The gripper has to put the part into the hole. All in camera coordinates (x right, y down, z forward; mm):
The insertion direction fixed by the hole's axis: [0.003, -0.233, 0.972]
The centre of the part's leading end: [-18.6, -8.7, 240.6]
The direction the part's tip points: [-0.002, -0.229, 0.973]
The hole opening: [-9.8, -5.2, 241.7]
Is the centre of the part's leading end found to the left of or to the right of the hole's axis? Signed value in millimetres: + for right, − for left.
-8.7

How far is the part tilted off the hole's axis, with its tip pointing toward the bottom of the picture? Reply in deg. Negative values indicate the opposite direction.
0

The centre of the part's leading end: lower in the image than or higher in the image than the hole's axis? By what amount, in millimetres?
3.7 mm higher
